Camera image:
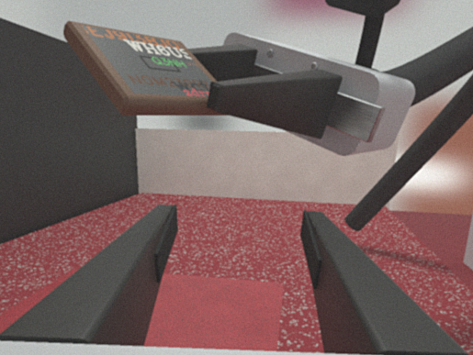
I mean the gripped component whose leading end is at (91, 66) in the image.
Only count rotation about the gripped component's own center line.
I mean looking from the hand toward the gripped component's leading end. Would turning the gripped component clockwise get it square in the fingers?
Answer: yes

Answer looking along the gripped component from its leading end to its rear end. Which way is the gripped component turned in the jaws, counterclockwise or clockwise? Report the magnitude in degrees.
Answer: clockwise, 21°

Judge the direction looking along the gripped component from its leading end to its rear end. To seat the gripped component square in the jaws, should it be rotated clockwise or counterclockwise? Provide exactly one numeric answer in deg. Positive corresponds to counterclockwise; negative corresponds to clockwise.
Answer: +21

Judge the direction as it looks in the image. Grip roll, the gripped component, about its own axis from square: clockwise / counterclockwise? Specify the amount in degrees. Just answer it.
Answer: clockwise, 21°
